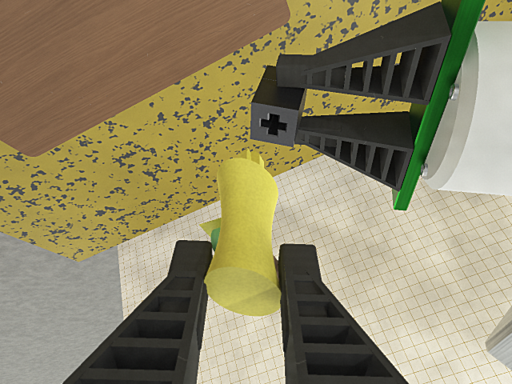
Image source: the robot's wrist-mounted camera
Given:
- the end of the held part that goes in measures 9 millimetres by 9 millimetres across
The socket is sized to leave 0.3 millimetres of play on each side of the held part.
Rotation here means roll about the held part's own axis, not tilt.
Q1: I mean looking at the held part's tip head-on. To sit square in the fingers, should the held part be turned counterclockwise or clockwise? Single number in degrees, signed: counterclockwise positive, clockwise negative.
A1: 28
